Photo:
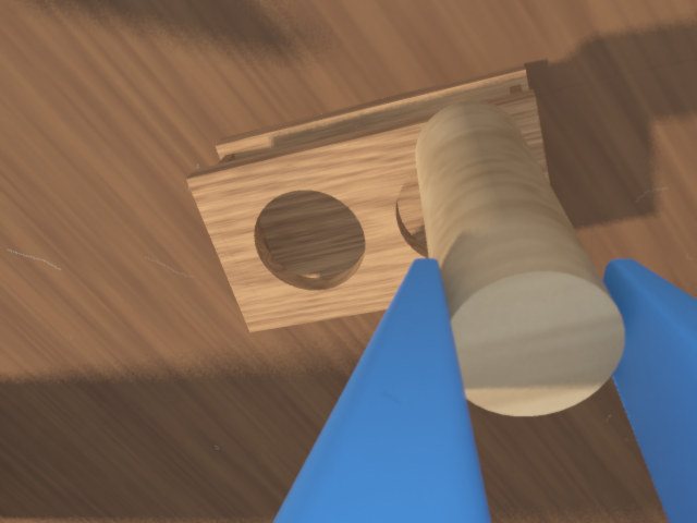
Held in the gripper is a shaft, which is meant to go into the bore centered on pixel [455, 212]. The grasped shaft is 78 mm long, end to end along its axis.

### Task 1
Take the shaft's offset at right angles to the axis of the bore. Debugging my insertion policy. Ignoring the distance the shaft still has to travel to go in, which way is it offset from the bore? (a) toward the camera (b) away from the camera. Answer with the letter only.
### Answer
a

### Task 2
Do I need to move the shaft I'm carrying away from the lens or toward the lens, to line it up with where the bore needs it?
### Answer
I need to move it away from the lens.

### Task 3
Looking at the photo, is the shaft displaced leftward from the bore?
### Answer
No

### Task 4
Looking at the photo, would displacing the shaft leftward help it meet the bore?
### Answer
Yes

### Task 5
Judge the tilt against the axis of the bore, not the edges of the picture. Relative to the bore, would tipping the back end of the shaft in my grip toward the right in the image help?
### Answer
No
